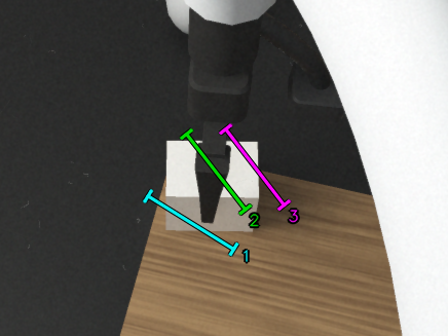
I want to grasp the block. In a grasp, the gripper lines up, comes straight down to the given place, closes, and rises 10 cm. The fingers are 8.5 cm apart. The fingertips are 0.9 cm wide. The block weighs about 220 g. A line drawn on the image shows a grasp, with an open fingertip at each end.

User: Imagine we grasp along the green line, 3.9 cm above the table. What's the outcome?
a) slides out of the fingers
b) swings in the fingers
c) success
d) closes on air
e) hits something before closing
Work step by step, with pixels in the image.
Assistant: Open fingertips: (186, 134) and (245, 209)
Way in: a finger hits the block at (252, 193).
Answer: e
